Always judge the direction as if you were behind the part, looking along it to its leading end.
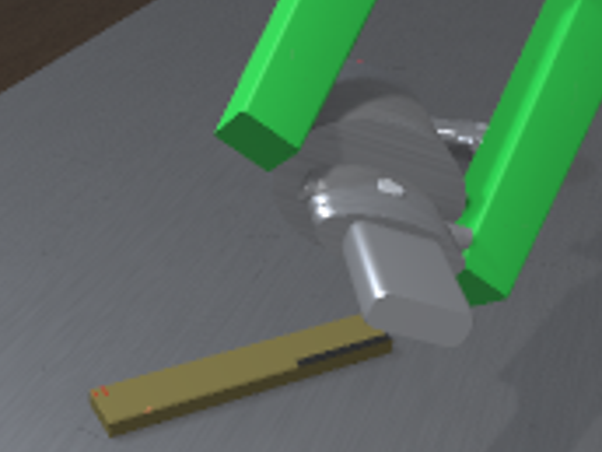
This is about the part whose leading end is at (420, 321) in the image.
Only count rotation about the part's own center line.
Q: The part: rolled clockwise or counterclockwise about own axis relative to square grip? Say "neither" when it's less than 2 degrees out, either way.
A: clockwise
